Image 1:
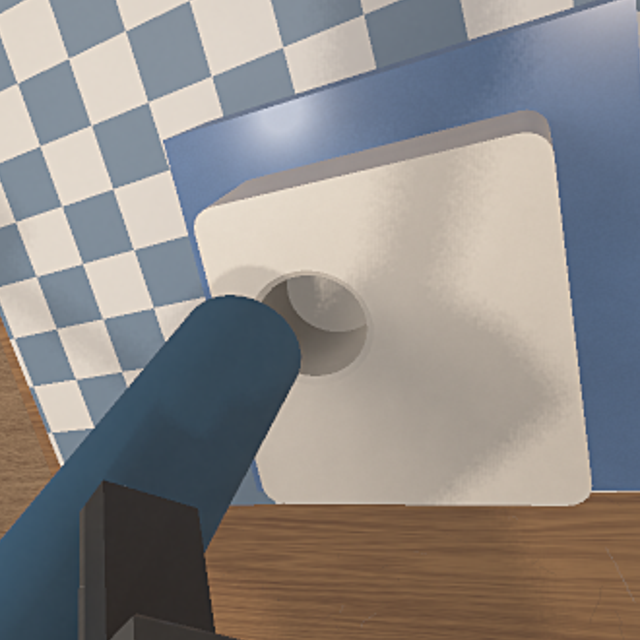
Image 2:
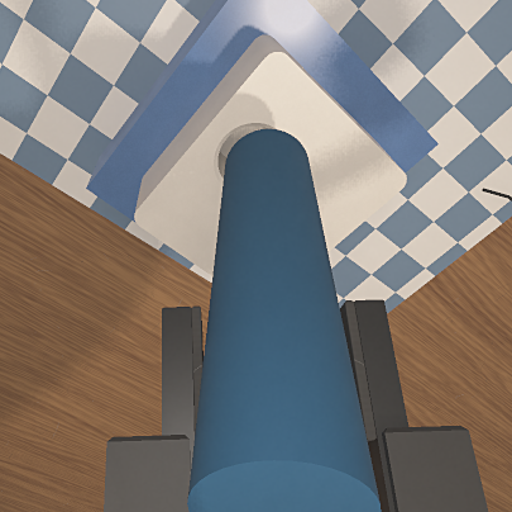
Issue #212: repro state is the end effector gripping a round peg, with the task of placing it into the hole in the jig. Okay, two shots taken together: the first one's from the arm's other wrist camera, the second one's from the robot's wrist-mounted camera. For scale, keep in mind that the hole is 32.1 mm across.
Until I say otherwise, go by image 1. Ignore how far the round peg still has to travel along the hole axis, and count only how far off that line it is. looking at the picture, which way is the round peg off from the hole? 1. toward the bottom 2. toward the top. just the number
2
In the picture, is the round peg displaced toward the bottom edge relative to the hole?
No
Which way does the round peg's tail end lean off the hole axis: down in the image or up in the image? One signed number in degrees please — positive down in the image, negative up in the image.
7
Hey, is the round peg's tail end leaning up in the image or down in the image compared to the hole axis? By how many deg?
Down, 7°
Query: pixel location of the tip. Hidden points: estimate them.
[238, 350]
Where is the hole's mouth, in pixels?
[308, 329]
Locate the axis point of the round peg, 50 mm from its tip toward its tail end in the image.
[160, 467]
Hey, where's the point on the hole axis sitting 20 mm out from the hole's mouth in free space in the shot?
[291, 356]
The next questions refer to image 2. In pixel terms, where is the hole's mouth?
[252, 162]
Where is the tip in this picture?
[266, 169]
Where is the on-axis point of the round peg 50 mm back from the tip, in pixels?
[269, 243]
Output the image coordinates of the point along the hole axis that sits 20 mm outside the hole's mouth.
[257, 180]
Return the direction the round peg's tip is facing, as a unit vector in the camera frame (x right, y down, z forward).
[0.09, -0.62, 0.78]
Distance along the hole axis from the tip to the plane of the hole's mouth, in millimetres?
36.9 mm
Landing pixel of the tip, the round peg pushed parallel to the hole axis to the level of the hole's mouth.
[256, 136]
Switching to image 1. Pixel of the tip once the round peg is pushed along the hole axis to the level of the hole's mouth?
[277, 302]
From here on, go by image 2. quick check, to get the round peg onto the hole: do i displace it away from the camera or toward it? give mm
away from the camera, 11.2 mm
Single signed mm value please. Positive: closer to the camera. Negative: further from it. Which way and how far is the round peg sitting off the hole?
11.2
